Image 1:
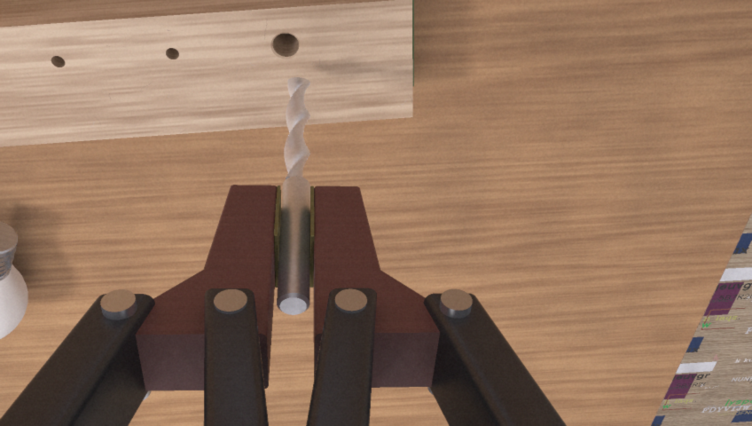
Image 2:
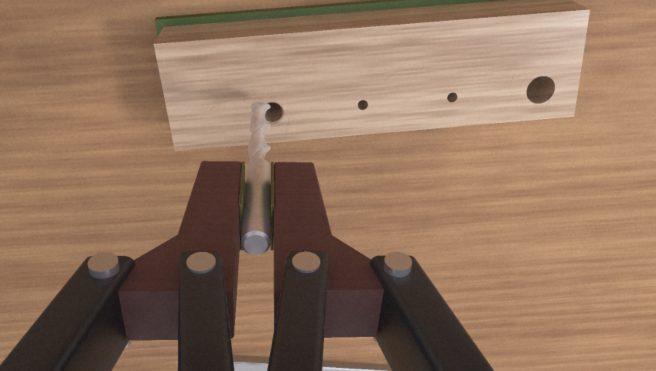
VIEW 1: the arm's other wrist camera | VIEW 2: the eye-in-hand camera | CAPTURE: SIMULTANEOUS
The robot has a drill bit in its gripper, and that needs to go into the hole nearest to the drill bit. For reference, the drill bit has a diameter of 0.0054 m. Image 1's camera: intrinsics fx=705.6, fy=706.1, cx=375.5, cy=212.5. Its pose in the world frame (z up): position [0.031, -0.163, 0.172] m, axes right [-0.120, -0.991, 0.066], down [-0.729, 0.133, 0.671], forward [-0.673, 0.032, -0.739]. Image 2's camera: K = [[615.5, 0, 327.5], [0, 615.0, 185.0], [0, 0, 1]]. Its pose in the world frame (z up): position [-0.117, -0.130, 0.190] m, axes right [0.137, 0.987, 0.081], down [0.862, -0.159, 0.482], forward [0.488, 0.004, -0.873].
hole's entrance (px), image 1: (285, 45)
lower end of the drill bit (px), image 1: (299, 81)
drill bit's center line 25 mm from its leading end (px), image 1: (297, 146)
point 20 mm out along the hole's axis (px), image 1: (283, 92)
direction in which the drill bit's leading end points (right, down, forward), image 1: [-0.07, -0.67, 0.74]
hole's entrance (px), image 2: (272, 112)
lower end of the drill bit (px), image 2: (260, 105)
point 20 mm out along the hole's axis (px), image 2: (272, 141)
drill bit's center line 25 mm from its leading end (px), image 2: (259, 144)
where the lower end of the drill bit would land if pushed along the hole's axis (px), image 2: (261, 96)
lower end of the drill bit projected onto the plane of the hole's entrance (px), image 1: (299, 65)
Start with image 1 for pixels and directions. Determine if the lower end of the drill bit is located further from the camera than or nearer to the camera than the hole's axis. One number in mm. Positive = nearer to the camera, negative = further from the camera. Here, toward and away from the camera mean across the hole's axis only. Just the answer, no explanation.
-5
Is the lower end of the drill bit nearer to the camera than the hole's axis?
no
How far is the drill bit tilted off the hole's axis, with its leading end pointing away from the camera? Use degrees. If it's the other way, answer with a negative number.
0
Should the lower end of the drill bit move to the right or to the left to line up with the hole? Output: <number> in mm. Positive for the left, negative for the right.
3
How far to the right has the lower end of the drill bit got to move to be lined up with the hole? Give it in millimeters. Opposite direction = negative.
-3
